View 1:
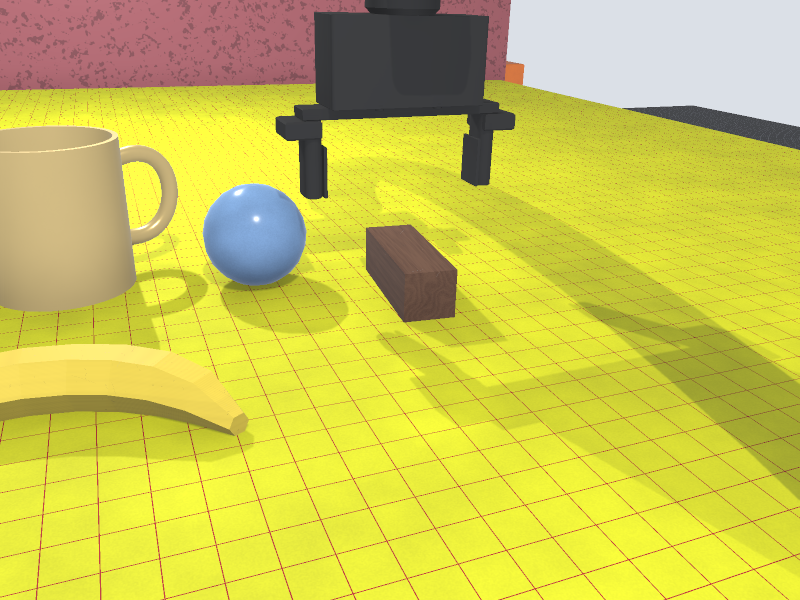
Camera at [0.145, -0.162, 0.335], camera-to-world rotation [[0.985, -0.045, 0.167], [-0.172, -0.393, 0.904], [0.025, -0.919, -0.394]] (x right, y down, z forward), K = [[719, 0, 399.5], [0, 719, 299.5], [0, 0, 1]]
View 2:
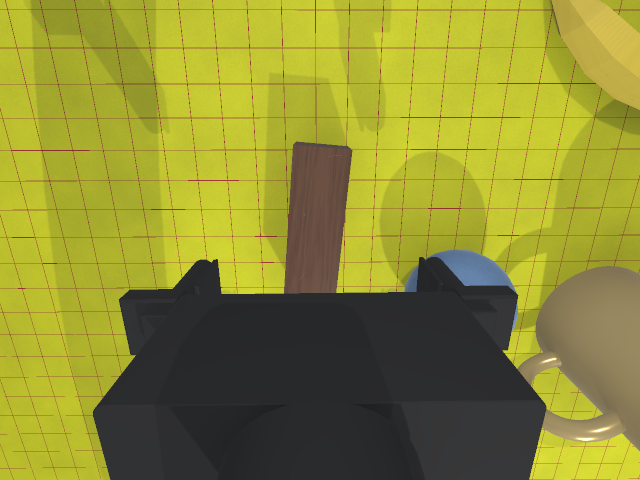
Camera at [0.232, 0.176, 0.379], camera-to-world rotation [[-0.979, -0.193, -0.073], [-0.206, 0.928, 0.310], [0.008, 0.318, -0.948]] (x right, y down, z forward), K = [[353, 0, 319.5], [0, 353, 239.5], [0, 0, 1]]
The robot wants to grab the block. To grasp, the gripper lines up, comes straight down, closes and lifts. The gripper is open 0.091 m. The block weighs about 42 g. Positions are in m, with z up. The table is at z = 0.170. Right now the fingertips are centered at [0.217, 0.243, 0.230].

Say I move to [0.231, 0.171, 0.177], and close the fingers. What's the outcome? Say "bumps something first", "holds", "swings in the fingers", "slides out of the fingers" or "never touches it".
never touches it
